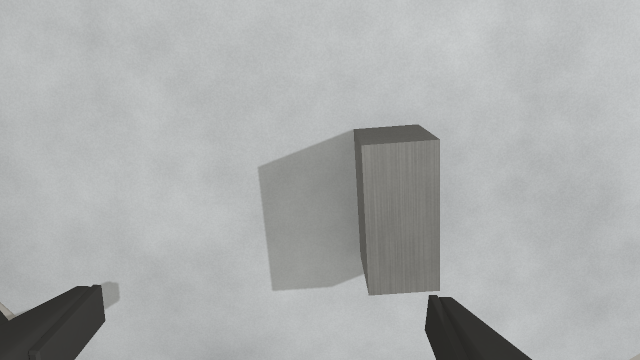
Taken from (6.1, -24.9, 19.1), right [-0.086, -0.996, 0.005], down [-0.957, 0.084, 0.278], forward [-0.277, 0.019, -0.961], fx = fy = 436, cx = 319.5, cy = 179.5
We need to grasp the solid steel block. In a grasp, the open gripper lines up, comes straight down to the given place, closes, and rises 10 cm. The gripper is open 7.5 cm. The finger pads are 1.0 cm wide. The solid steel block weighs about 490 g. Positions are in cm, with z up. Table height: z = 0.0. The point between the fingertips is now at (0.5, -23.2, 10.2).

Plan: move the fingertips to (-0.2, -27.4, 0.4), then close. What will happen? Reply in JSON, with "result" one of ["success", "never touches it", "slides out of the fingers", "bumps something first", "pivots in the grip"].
{"result": "success"}

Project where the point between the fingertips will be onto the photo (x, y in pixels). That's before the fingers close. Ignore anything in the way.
(385, 193)

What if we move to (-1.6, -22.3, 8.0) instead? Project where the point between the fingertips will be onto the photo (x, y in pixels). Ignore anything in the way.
(251, 330)
